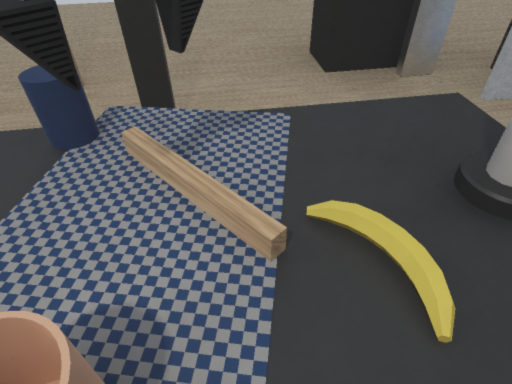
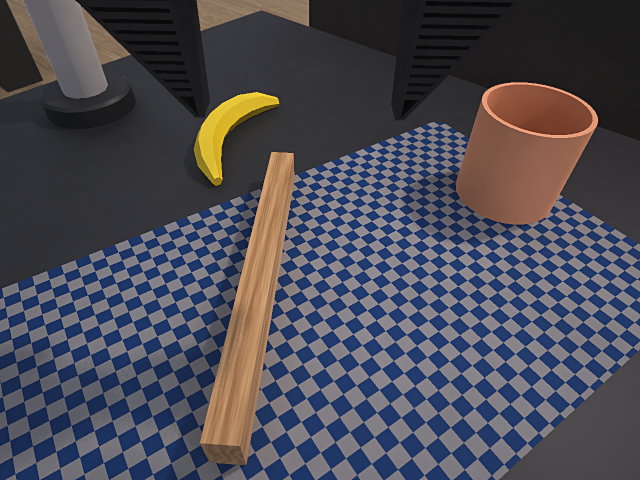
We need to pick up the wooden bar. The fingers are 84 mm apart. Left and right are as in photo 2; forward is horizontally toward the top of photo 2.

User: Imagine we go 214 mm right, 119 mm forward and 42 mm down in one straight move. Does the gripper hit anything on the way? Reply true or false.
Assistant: false
